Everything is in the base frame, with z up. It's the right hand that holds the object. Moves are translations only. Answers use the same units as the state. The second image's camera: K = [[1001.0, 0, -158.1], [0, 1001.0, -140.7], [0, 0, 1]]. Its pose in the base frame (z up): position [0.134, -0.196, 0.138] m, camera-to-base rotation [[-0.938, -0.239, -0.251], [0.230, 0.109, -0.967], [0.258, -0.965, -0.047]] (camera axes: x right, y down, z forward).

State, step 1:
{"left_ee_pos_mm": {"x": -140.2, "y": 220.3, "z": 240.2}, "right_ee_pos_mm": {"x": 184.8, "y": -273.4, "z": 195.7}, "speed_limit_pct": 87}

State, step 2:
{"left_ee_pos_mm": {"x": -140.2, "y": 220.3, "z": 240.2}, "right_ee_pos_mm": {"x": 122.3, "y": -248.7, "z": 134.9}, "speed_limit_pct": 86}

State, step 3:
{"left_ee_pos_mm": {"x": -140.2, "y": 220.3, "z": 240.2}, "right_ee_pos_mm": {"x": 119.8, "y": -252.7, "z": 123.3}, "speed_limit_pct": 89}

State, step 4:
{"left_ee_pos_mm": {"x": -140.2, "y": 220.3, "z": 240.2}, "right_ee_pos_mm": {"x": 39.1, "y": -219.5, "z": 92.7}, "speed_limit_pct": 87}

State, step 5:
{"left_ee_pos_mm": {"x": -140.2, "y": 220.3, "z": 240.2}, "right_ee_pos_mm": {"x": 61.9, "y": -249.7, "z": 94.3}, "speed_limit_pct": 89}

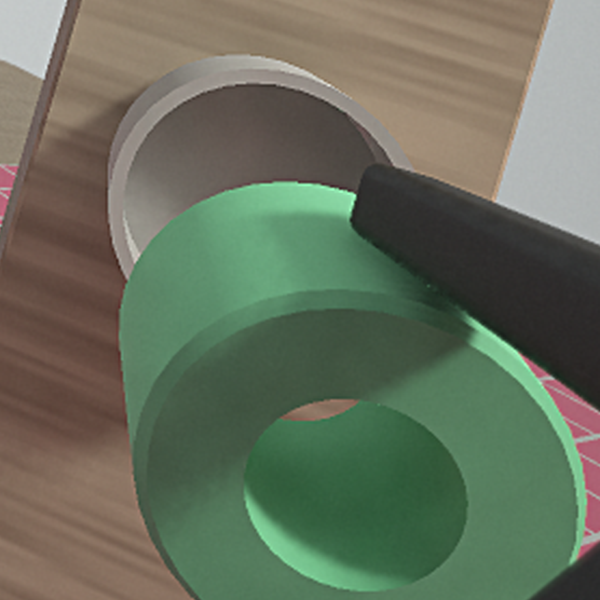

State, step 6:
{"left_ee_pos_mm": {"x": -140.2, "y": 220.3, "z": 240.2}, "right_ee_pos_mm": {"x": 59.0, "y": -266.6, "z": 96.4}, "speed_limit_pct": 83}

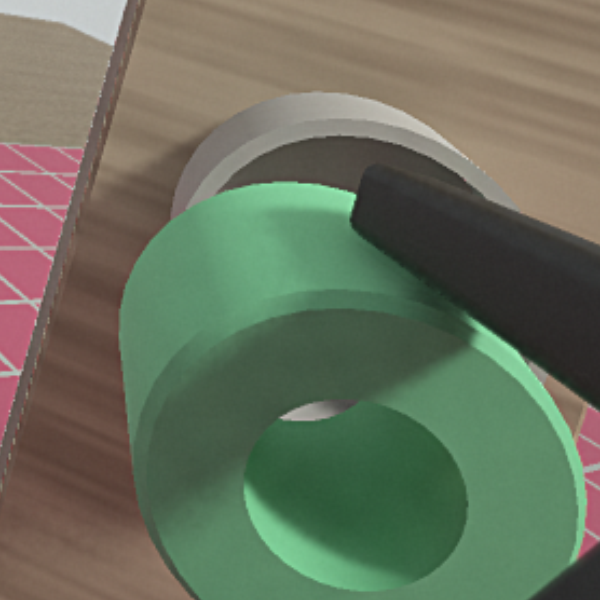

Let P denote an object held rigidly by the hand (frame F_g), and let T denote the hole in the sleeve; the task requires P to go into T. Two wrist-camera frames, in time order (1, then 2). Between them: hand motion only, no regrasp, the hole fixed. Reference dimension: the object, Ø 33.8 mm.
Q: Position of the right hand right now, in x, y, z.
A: {"x": 59.0, "y": -266.6, "z": 96.4}
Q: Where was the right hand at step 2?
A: {"x": 122.3, "y": -248.7, "z": 134.9}
